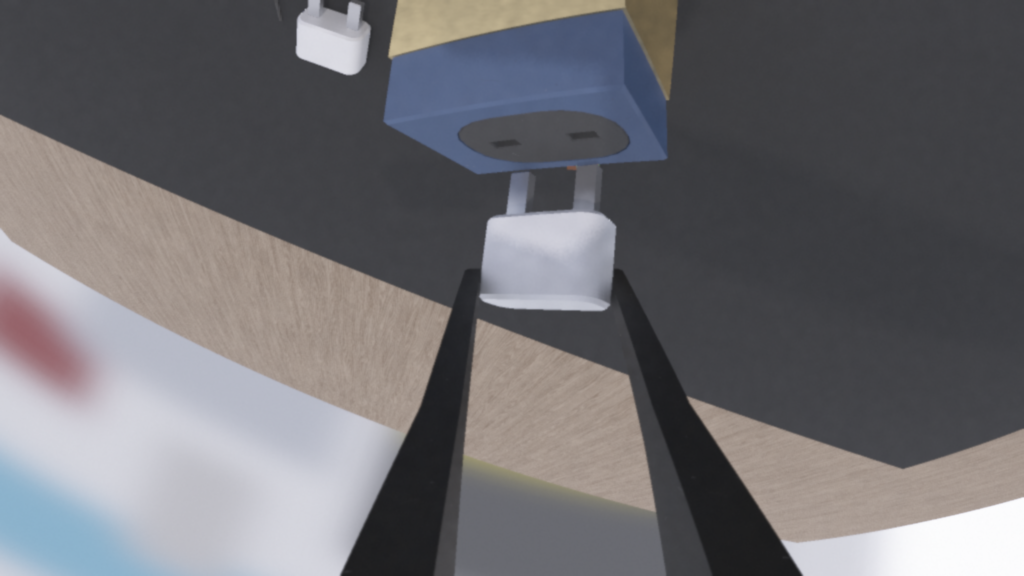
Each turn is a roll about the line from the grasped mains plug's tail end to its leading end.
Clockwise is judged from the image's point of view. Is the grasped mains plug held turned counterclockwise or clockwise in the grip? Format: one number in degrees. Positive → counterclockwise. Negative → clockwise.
+30.8
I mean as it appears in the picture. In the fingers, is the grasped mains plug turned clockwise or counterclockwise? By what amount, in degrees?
counterclockwise, 30.8°
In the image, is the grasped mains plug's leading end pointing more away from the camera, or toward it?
away
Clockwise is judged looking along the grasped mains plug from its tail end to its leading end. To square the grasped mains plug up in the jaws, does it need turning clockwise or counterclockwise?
clockwise
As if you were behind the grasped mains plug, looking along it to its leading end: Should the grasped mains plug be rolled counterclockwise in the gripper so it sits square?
no
